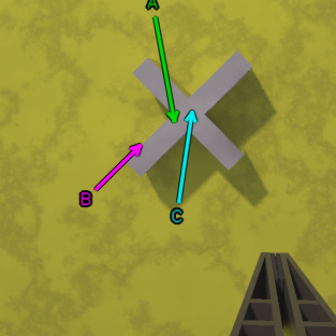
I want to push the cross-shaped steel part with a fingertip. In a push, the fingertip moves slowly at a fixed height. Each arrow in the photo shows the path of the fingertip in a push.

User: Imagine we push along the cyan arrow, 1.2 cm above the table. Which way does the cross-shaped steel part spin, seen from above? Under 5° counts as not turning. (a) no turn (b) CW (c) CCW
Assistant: a
